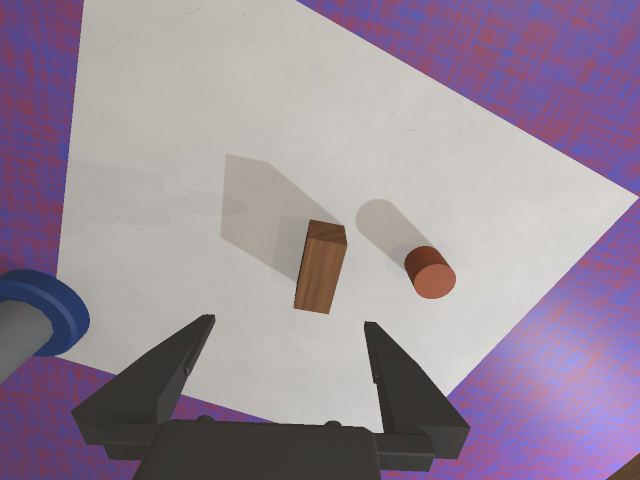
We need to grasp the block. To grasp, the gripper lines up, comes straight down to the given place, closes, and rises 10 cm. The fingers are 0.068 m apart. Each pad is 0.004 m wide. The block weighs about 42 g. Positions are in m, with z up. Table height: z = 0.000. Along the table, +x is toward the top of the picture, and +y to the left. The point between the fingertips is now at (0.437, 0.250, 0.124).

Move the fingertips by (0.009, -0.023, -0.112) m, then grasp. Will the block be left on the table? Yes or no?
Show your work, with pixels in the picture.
Open fingertips: (289, 214) and (375, 218)
Their height above the table: 0.012 m
Way in: clear.
Between the pads: nothing. They close 0.006 m to the side of it.
Answer: Yes
